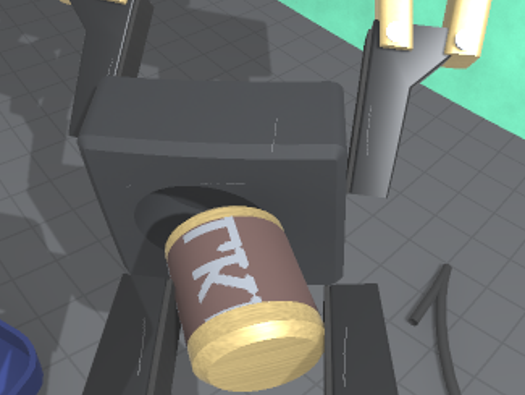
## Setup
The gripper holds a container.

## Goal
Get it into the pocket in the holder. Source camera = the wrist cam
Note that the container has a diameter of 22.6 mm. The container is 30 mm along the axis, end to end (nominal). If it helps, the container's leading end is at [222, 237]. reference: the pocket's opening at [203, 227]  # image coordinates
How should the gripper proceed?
Tilt the container's rear end 17.4° left and 7.9° away from the camera, pivoting on its leading end. Move the container 3.9 mm left and 5.9 mm away from the camera. Then guide it straight in.
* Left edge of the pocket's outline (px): [134, 215]
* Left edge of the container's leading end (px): [174, 240]
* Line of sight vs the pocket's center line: 56.2°
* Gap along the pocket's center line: 5.7 mm
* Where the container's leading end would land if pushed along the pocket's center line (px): [225, 214]
